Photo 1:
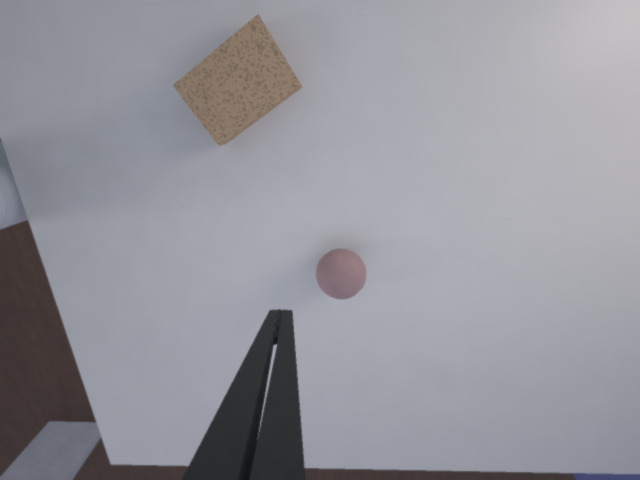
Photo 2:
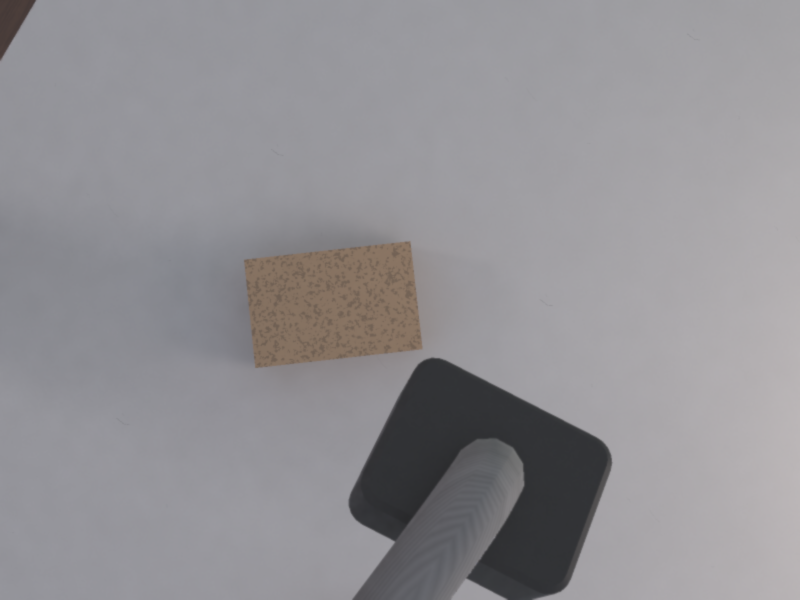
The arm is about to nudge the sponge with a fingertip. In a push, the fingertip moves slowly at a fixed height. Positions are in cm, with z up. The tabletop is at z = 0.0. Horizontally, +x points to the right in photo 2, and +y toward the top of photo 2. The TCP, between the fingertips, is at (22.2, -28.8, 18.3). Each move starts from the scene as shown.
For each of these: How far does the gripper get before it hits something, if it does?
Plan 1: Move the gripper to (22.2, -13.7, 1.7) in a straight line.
About 21.3 cm
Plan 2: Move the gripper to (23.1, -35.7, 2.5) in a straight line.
About 14.6 cm
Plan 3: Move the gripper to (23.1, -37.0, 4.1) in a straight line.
About 14.9 cm
